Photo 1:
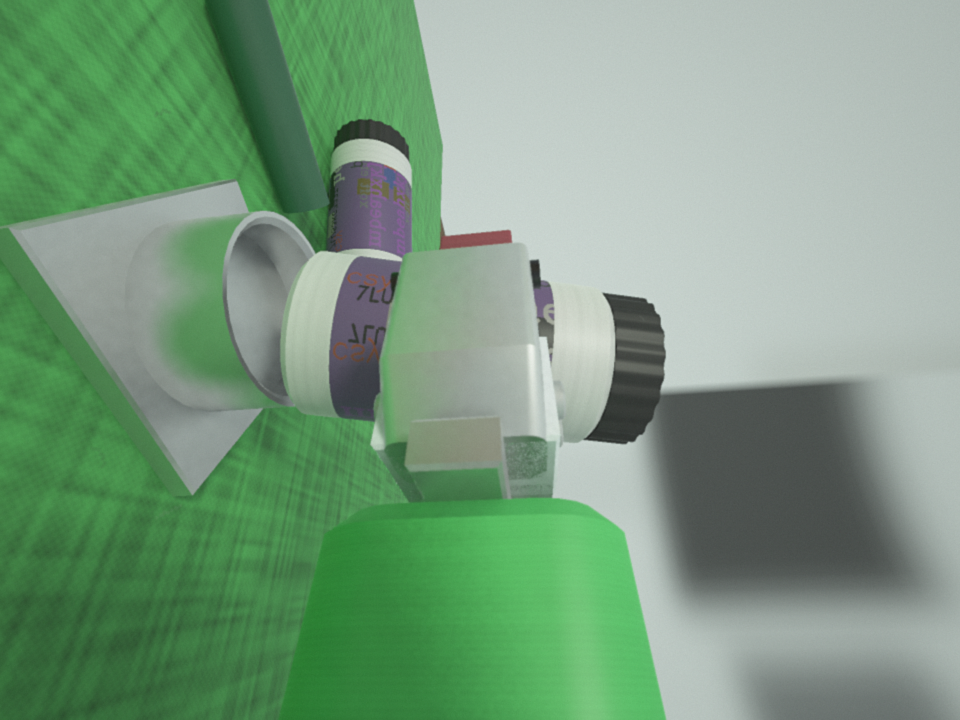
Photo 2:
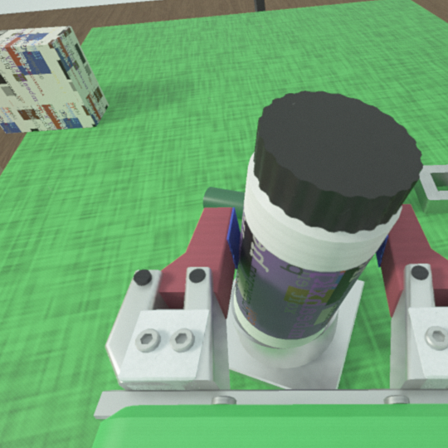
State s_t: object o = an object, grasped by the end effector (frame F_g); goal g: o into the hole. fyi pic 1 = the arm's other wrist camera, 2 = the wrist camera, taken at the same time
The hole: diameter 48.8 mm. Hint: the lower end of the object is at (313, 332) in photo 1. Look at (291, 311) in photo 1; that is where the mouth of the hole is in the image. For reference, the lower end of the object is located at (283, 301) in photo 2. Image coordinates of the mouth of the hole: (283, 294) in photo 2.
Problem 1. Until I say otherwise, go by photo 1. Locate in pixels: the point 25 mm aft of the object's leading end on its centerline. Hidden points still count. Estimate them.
(405, 343)
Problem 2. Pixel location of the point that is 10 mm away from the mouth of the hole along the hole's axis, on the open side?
(324, 308)
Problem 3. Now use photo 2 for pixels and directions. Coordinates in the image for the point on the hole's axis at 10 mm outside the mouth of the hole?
(282, 283)
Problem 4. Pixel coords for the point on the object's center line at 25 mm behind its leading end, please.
(293, 272)
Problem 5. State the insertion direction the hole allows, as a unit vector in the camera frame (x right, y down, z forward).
[0.03, 0.66, 0.75]
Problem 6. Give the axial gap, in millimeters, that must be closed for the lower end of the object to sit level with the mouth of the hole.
9 mm
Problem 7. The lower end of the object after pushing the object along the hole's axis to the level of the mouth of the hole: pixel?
(284, 311)
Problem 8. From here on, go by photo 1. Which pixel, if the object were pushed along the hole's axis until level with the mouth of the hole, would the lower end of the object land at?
(281, 335)
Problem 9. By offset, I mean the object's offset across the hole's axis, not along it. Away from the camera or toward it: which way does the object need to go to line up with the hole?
away
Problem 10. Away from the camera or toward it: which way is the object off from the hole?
toward
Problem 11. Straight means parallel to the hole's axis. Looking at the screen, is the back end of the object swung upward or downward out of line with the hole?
downward
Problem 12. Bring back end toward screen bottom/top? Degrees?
Toward screen top, 12.0°
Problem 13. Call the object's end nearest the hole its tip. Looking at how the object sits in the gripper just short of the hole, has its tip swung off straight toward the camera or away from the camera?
Its tip has swung 6.8° toward the camera.
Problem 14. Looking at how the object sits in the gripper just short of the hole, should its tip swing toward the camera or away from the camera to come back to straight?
Its tip should swing 6.8° away from the camera.
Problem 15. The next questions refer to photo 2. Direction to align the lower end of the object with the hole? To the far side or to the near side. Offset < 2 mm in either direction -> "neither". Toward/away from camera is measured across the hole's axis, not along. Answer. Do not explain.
far side
